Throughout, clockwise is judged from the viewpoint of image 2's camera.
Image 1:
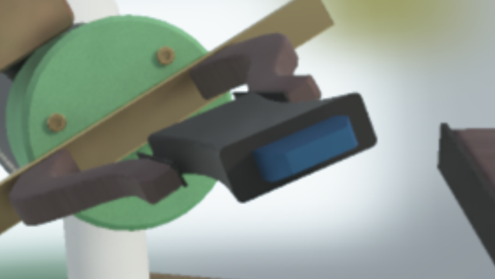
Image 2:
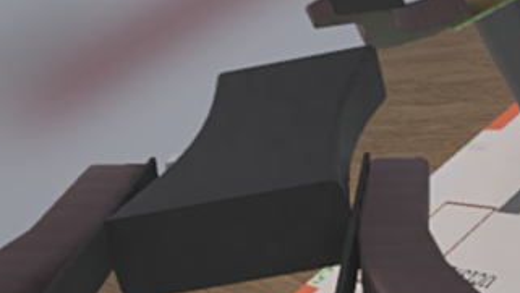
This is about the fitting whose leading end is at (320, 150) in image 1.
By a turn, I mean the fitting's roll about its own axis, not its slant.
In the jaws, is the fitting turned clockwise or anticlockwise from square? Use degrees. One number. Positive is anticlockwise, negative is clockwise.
9.6
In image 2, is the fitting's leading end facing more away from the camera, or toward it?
Away
